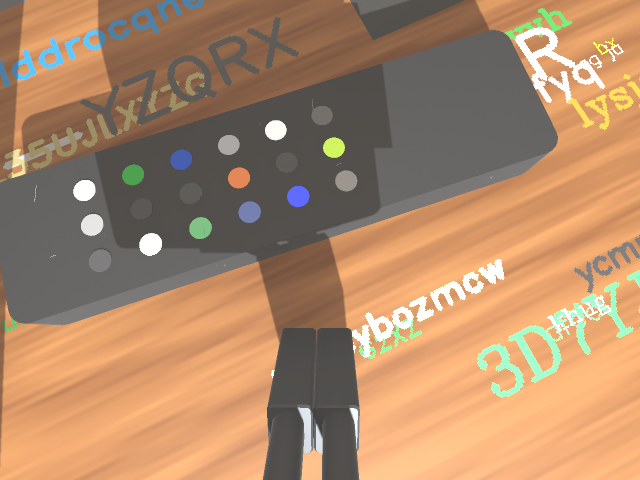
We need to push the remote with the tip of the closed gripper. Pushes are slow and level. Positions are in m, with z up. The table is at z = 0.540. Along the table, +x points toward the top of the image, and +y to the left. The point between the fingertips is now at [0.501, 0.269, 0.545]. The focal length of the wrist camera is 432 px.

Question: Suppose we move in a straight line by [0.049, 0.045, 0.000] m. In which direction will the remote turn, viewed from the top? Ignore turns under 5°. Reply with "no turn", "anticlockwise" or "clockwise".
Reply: clockwise

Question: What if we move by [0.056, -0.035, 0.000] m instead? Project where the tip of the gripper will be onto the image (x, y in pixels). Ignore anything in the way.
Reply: [417, 181]

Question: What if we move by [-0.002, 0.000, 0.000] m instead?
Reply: [316, 354]

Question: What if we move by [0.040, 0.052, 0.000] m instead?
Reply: [167, 228]
